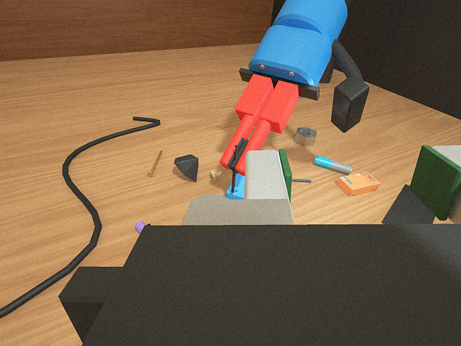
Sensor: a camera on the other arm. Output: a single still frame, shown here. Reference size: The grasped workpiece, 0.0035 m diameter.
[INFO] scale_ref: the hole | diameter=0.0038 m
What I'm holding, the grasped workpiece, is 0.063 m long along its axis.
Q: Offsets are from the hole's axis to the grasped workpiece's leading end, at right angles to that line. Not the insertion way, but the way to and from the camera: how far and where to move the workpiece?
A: 8.8 mm farther from the camera
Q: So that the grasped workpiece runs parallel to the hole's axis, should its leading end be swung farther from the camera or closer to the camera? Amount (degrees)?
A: 0°
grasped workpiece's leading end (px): x=232, y=192
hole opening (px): x=236, y=190
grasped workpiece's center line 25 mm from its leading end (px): x=234, y=174
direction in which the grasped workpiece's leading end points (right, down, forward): [-0.06, 0.79, 0.61]
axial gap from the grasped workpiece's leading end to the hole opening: 5.1 mm
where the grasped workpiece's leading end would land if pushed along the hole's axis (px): x=232, y=195
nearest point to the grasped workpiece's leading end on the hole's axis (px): x=236, y=187
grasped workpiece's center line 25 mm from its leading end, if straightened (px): x=234, y=174
